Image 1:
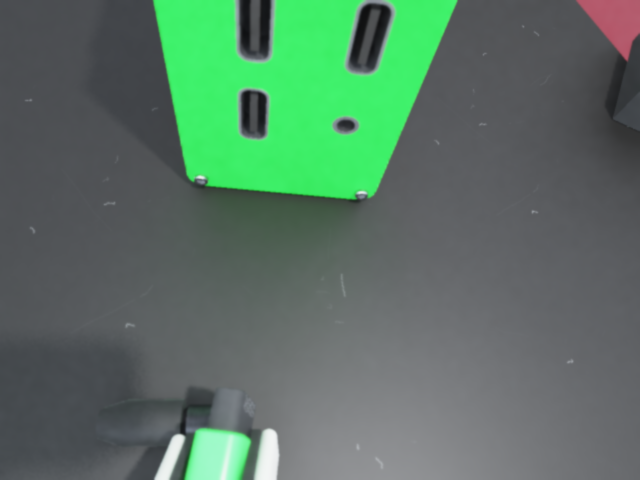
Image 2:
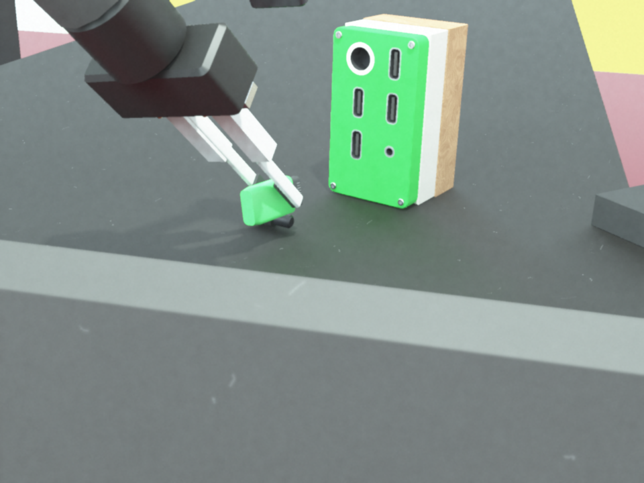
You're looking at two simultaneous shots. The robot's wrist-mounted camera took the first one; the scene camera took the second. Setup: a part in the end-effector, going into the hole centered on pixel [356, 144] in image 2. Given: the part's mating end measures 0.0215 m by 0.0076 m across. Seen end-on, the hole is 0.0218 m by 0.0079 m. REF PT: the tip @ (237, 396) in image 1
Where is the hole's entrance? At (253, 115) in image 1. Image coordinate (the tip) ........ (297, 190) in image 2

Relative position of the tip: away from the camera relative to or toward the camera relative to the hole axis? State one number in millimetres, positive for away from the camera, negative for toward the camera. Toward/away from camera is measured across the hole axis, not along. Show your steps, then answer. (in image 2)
Image 2: tip at (297, 190), hole at (356, 144)
Image 1: tip at (237, 396), hole at (253, 115)
Let g be the gap along the axis, d the offset away from image 2's camera, and s the offset downward in image 2
s ≈ 14.2 mm
In image 2 it looks 50.9 mm out along the axis: 0.57 g + 0.82 d - 0.01 s = 50.9
In image 1 it looks 4.1 mm across the axis (right is positive): -0.83 d + 0.56 s = 4.1
Solving: g = 82.9 mm, d = 4.6 mm
=> +4.6

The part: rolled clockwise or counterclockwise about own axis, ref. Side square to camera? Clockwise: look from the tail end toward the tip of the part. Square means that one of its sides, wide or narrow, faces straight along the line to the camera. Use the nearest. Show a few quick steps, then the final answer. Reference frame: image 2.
Across its tip, its midline runs from (295, 175) to (298, 205)
Square to the camera, that would run from (292, 176) to (302, 205)
So it's rolled about 18° clockwise
=> Clockwise

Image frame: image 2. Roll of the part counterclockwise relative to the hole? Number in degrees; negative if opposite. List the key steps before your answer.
Across its tip, its midline runs from (295, 175) to (298, 205)
Matched to the hole, that would run from (297, 176) to (297, 205)
So it's rolled about 10° counterclockwise
=> +10

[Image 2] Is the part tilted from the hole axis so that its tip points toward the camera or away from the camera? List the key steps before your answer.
Tip at (297, 190)
50 mm back along its center line: (248, 207)
If it were straight, that would be at (253, 209)
The difference has a component of 4.6 px away from the camera
At about 1.11 px/mm, that's 4.6 / 1.11 = 4.1 mm
Its tail end leans asin(4.1 / 50) = 5° that way, so its tip points toward the camera
=> Toward

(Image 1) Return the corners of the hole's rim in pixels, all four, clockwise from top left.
(240, 88), (267, 91), (265, 139), (241, 136)

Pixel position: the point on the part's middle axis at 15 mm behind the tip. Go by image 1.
(225, 458)

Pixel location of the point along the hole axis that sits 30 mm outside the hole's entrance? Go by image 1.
(244, 195)

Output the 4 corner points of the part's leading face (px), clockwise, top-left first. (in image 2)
(291, 175), (299, 176), (302, 205), (294, 205)

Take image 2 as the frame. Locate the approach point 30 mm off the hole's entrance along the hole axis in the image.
(335, 153)

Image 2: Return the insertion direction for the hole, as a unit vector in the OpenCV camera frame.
[0.56, -0.30, 0.77]

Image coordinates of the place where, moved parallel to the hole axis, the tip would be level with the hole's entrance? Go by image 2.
(358, 163)

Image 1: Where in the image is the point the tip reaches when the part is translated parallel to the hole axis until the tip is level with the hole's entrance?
(262, 145)

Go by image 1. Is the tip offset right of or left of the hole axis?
Right

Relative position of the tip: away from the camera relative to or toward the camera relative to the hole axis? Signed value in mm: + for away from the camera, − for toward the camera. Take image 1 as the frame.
+14.4

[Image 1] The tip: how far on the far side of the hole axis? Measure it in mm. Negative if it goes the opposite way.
+14.4
